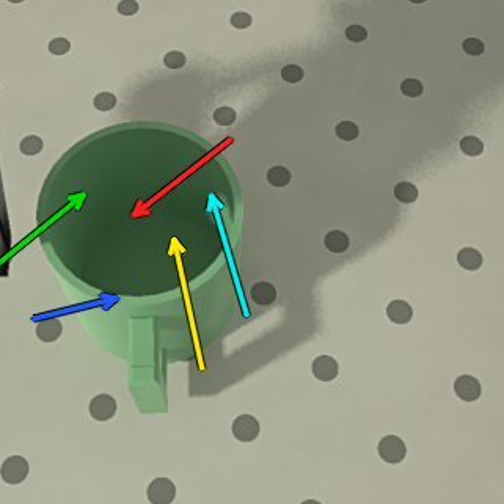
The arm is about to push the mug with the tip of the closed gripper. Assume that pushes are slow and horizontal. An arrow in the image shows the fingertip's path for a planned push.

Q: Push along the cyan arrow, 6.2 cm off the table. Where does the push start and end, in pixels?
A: From (246, 314) to (211, 196)

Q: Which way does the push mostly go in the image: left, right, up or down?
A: up

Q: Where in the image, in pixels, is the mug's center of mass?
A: (150, 269)

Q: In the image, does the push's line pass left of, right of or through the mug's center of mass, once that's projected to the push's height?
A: Right of it

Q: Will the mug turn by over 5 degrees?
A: Yes.
